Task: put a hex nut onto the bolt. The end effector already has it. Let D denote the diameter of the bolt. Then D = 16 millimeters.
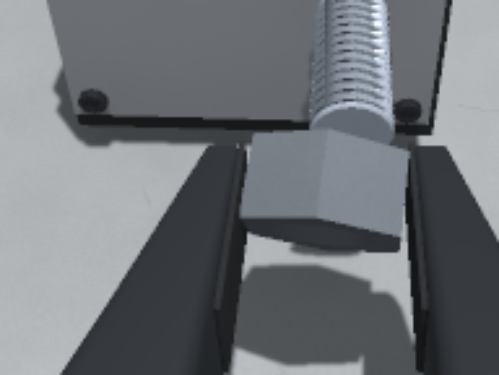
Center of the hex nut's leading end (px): (333, 153)
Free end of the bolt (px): (352, 134)
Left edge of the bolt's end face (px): (312, 134)
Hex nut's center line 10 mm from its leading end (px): (325, 213)
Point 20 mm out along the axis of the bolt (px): (351, 230)
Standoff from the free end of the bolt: 8 mm
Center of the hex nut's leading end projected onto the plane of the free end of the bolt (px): (333, 120)
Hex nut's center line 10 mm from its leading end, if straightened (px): (331, 202)
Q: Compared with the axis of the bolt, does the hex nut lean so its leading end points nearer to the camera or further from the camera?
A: Nearer
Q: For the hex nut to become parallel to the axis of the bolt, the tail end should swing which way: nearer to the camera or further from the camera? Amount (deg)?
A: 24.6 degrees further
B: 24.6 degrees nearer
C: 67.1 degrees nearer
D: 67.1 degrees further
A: B
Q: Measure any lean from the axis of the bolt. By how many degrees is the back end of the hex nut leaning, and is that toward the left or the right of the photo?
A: 6.5°, toward the left.
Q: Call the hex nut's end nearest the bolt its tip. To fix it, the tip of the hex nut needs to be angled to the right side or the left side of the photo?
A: It needs to be angled to the left side.
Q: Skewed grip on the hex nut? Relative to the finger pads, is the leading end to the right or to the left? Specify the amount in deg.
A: Right, 7.0 degrees
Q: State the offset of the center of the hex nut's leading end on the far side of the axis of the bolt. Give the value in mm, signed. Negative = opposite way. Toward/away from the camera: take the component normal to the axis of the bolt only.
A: -4
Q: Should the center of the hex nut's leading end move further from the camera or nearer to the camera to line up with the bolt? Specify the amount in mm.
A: Further, 4 mm
